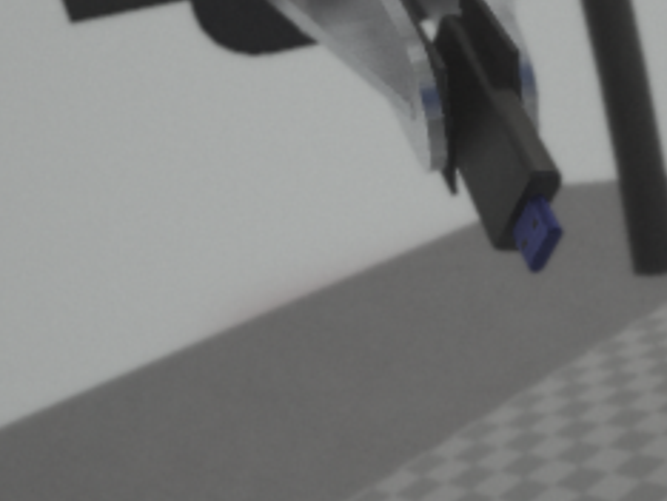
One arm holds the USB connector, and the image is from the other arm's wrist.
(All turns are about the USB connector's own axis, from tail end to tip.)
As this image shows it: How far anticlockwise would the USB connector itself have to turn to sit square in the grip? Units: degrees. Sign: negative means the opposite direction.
24
